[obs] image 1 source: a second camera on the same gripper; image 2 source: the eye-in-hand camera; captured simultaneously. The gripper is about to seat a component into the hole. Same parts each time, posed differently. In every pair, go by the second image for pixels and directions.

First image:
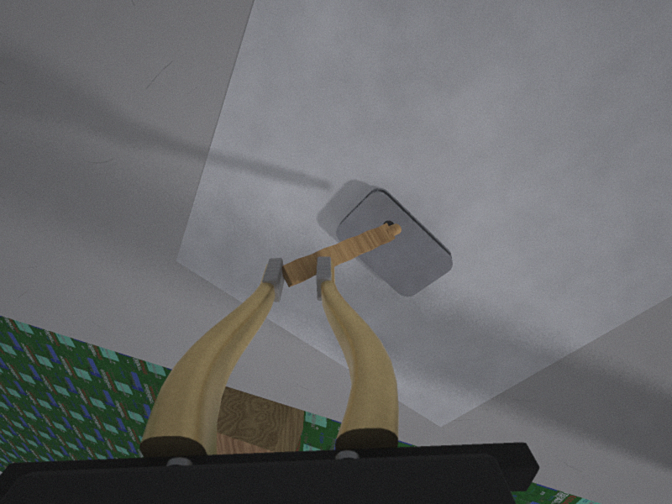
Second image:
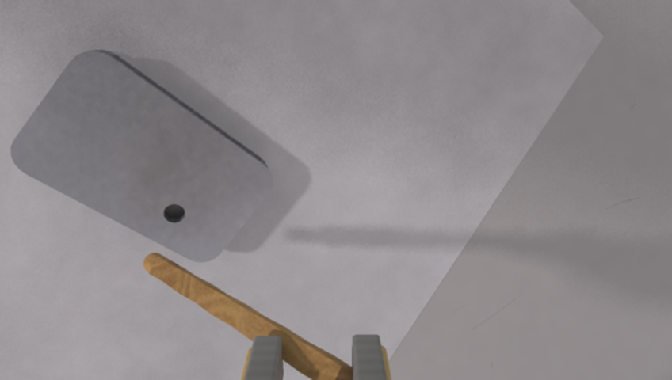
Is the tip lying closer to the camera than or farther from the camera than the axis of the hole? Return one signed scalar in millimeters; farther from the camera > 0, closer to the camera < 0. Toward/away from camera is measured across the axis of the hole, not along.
9.1
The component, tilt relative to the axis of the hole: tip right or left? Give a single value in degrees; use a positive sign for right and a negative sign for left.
-33.5
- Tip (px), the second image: (152, 261)

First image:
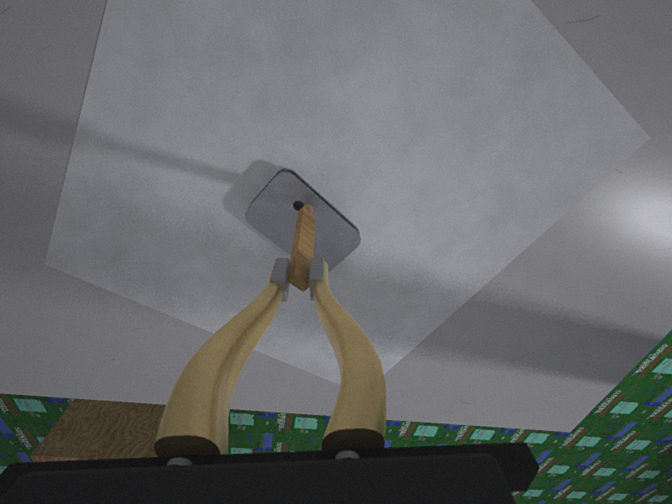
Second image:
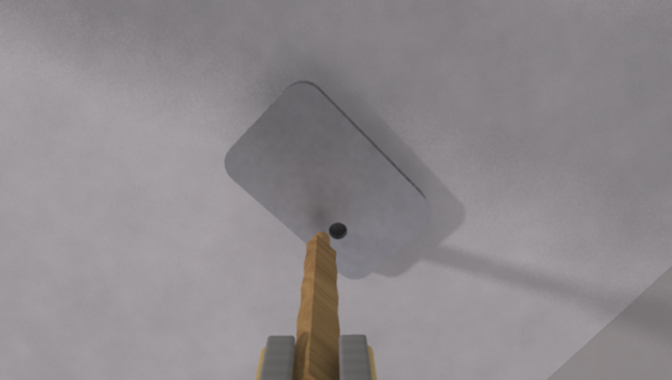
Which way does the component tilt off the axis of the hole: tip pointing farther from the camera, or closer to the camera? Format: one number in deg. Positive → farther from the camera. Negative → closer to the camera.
2.4
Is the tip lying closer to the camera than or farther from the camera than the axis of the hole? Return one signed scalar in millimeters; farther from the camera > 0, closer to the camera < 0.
0.3
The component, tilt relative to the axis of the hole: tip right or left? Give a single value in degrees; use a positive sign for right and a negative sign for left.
0.1
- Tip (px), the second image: (321, 238)

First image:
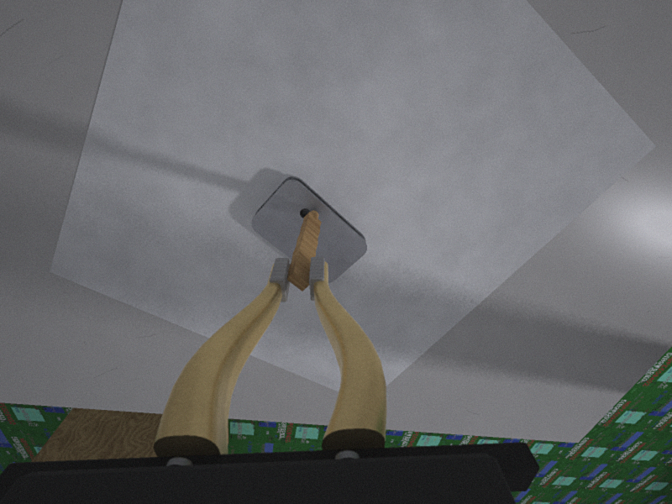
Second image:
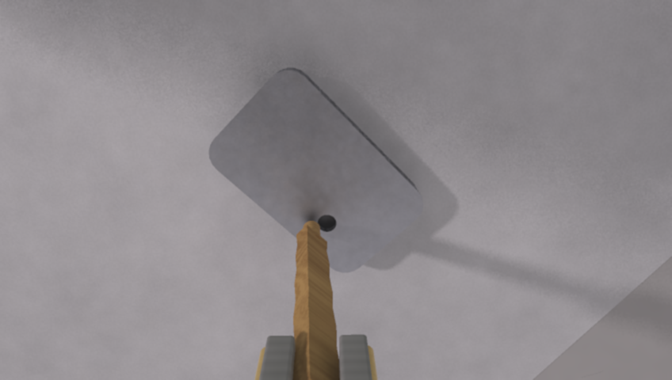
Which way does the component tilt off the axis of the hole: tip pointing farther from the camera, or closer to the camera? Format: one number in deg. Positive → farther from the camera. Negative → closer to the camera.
-0.1
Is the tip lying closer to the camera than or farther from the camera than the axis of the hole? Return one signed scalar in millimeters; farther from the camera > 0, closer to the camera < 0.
0.6
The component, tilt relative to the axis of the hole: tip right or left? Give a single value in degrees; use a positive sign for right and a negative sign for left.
-3.0
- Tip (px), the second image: (311, 228)

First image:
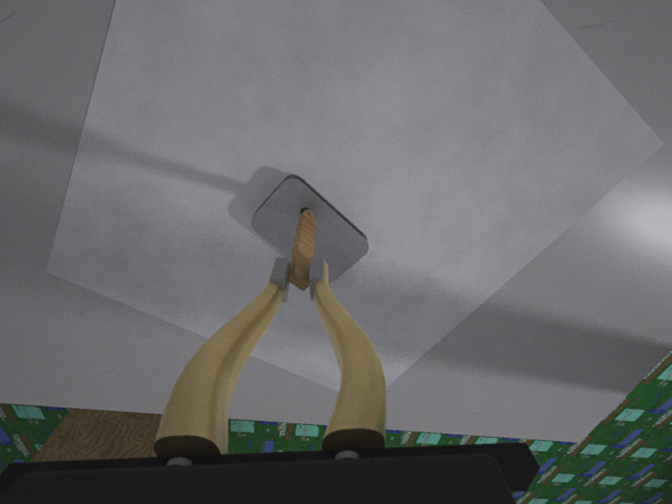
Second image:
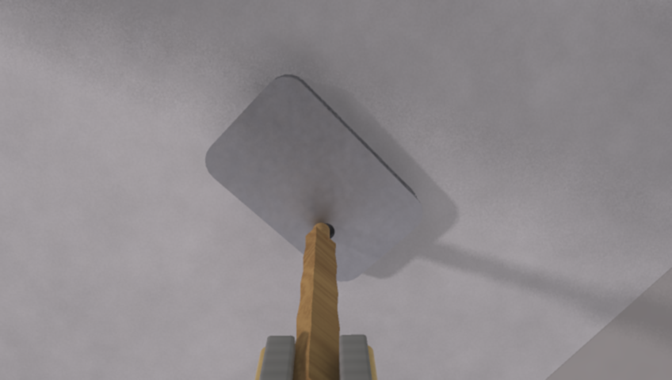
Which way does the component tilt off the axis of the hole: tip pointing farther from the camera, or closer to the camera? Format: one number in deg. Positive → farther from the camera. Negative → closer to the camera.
0.2
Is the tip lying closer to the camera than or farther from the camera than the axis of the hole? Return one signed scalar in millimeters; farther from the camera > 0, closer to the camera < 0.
-0.7
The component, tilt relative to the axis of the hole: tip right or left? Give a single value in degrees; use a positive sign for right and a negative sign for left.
0.0
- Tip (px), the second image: (321, 230)

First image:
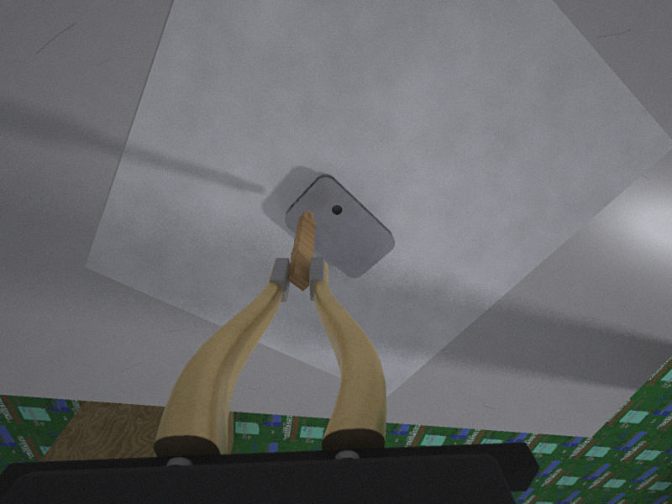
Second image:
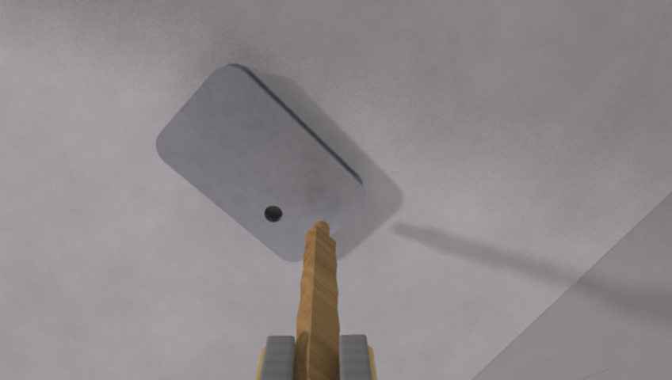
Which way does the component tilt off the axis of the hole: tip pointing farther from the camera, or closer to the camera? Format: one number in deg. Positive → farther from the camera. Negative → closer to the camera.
0.0
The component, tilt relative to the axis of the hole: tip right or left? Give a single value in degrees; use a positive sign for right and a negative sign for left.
0.0
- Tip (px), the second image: (321, 228)

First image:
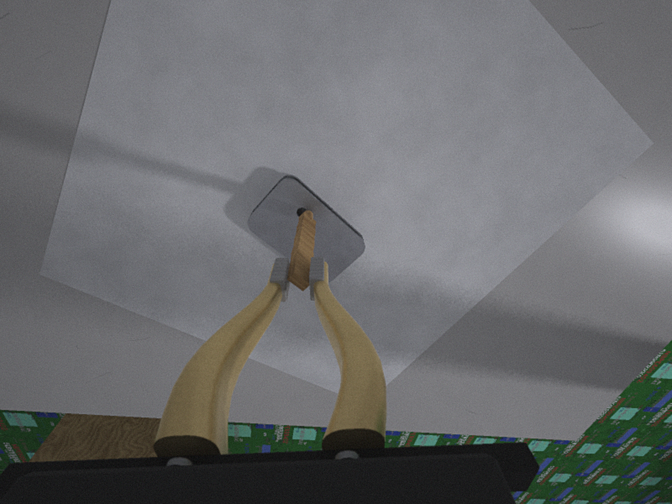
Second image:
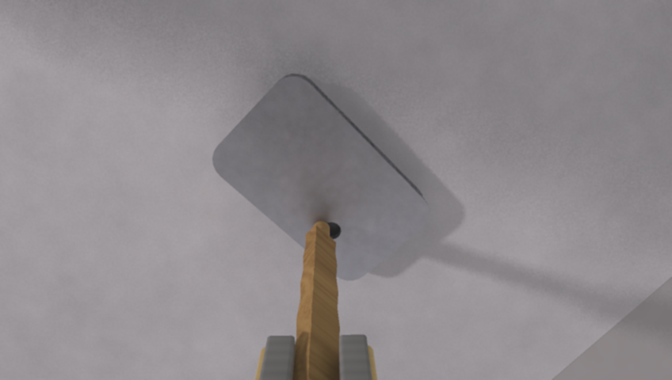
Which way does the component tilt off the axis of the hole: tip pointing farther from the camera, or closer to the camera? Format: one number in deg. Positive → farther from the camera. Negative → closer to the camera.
0.1
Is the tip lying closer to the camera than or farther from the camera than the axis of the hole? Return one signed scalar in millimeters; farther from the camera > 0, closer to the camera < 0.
-1.2
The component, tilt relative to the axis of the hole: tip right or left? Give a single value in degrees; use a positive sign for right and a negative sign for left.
-0.9
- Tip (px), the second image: (321, 228)
